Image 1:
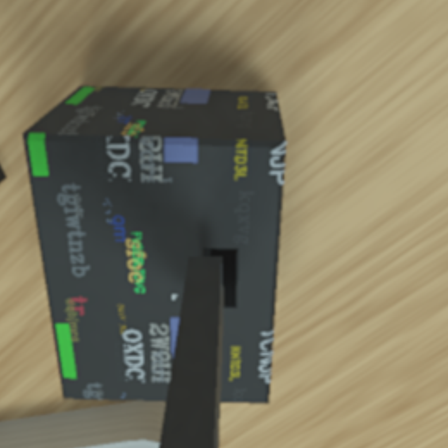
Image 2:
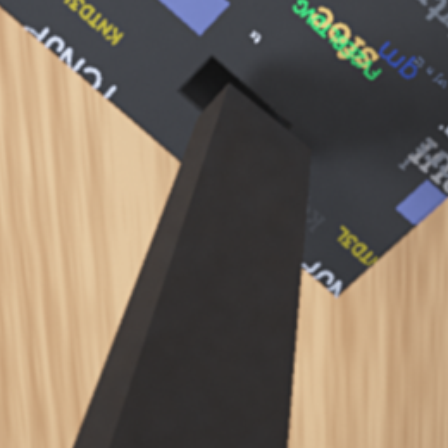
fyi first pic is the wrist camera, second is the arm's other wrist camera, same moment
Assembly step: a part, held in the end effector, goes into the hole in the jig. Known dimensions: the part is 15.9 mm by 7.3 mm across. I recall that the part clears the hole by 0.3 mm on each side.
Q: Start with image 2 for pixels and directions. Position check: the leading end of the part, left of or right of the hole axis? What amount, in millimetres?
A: 4 mm right
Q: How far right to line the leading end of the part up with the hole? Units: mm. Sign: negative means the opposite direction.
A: -4
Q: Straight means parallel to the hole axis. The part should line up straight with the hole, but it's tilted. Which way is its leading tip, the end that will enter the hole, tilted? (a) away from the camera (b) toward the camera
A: b
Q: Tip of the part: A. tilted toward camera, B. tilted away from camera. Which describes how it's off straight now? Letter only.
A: A
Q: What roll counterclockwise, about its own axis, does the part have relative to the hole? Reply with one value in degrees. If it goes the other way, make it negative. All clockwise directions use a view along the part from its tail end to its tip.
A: 2
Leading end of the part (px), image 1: (206, 287)
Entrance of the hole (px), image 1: (220, 279)
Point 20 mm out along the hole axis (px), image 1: (215, 332)
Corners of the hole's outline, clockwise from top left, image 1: (203, 249), (237, 249), (235, 307), (203, 306)
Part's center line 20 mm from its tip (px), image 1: (201, 345)
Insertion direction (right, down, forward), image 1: [0.00, -0.43, 0.90]
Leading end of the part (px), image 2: (254, 133)
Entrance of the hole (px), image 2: (234, 108)
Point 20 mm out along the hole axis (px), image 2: (213, 167)
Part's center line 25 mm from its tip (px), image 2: (233, 231)
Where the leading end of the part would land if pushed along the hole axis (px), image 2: (261, 110)
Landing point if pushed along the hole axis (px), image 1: (208, 267)
